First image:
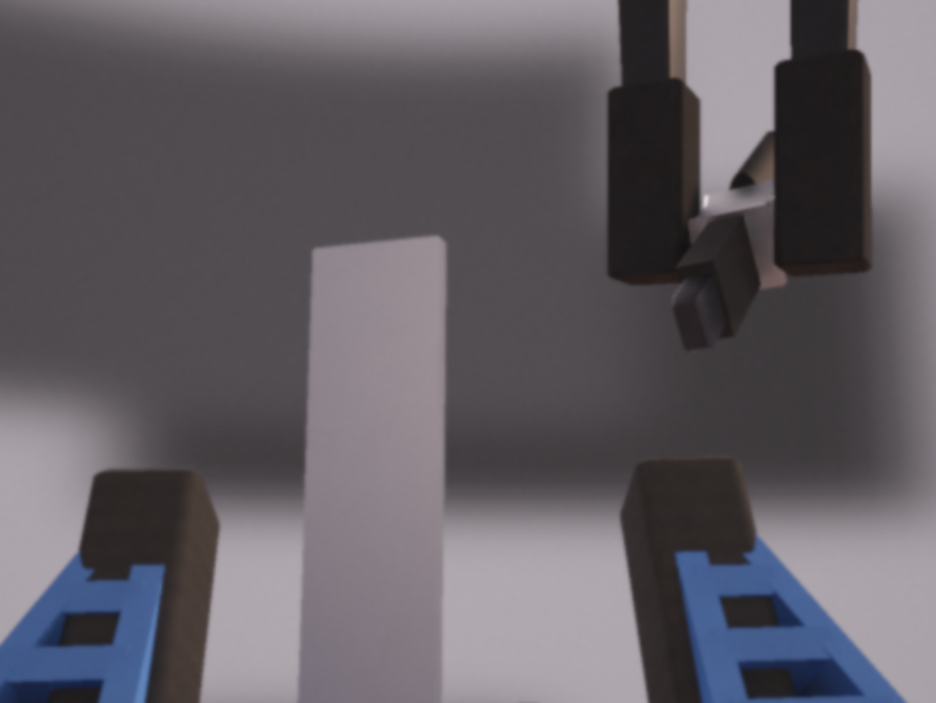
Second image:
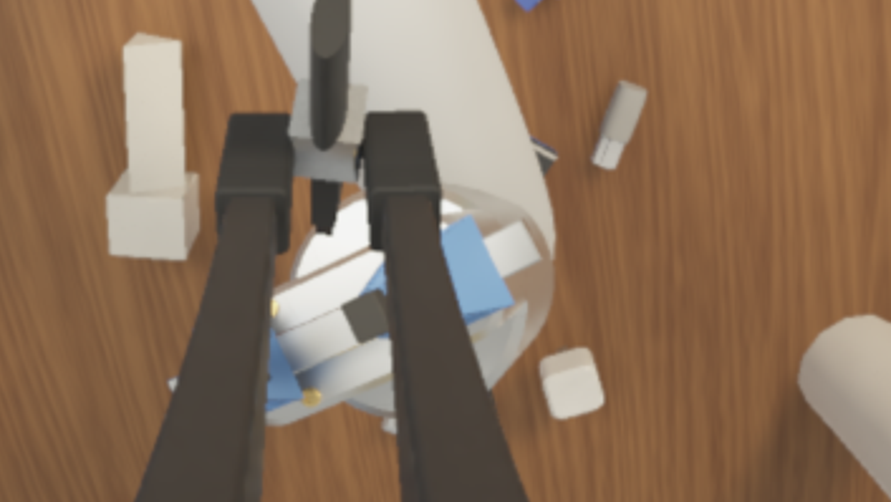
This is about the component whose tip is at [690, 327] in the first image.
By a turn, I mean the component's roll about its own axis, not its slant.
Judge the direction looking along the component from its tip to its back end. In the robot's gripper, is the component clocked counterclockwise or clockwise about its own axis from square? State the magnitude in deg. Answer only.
Counterclockwise, 8°
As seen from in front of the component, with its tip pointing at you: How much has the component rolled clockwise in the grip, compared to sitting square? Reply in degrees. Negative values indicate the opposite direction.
-8
